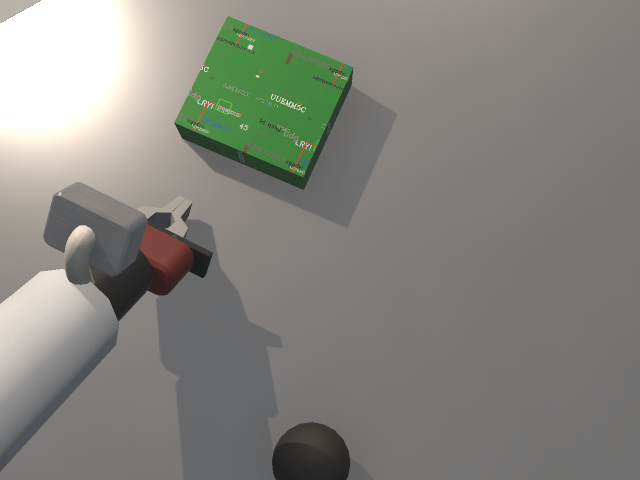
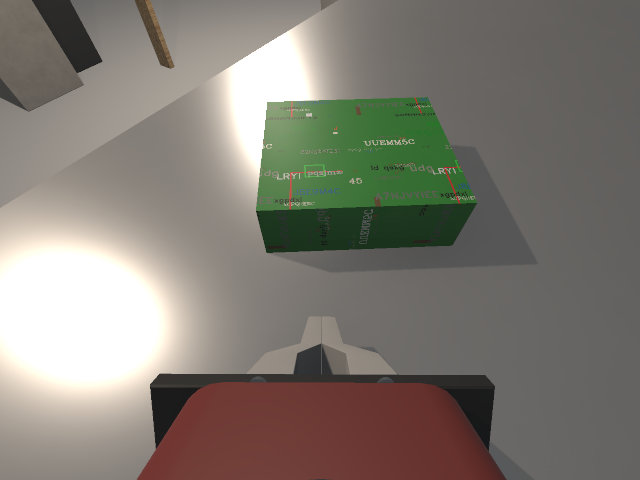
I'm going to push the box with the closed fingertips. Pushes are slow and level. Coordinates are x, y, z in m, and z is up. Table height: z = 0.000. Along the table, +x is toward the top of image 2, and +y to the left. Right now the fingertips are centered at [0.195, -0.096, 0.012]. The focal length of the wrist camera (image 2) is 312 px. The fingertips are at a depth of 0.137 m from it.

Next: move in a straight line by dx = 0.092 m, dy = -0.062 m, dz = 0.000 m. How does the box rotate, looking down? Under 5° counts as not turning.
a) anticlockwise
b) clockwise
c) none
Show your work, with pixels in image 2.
The push goes from [321, 332] to [422, 185].
In image 2, it goes mostly up.
The center of mass is at [353, 168]. Projected to the push's height, it's at [352, 176].
The push's line passes right of the center of mass.
Pushing up, right of the center of mass, turns it counterclockwise.
Answer: a
